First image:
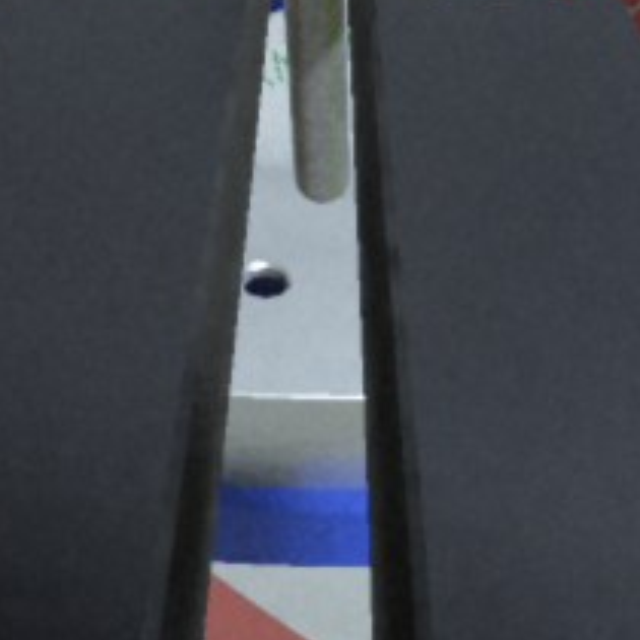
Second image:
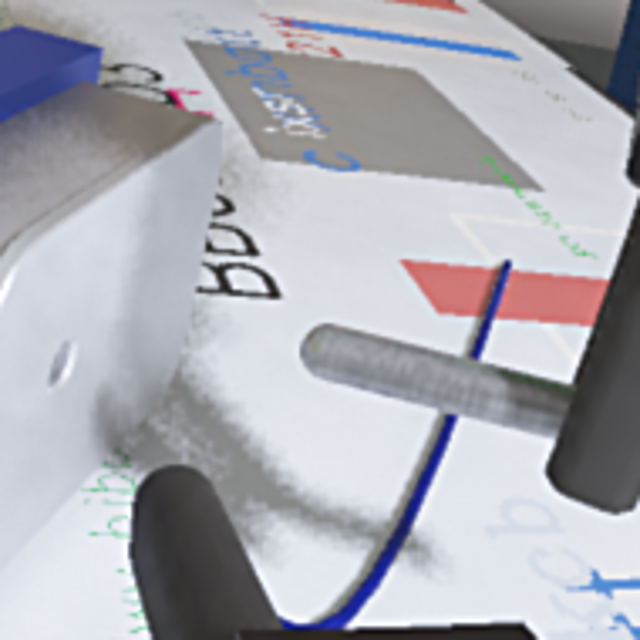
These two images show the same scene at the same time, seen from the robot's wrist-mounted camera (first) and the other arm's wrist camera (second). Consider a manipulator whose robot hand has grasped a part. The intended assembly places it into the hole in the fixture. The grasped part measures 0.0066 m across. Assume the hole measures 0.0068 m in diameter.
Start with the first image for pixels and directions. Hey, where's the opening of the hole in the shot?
[265, 279]

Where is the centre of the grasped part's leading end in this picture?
[323, 196]

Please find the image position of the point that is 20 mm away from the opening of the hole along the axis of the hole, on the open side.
[266, 178]

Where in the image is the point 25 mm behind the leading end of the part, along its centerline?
[315, 24]

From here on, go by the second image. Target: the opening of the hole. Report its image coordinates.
[62, 365]

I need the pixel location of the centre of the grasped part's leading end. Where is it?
[301, 345]

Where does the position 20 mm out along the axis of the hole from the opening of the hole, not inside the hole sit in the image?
[200, 416]

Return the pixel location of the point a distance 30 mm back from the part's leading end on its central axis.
[552, 409]

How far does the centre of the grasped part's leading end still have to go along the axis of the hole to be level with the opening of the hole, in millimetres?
32 mm

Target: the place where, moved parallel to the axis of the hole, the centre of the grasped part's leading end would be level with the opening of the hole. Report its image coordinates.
[57, 260]

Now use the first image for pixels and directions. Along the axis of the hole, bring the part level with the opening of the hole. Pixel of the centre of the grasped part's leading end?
[315, 369]

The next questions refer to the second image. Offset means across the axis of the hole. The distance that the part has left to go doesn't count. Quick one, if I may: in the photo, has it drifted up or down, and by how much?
Up, 12 mm

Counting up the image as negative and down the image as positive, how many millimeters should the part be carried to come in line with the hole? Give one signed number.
+12 mm

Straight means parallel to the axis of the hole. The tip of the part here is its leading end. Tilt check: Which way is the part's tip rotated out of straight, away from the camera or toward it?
The tip is rotated 2° toward the camera.

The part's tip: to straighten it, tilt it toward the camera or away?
Away, by 2°.

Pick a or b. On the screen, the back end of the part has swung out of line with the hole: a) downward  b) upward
b

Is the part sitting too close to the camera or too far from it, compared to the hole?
Too close
